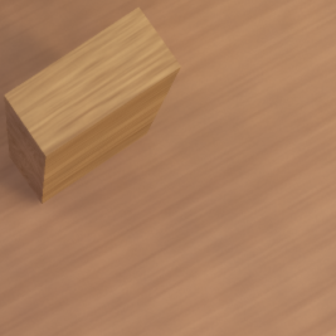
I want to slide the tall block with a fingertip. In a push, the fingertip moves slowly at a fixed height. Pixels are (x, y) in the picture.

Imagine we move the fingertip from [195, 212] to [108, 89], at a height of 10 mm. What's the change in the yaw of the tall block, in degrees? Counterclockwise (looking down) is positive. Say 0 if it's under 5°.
51
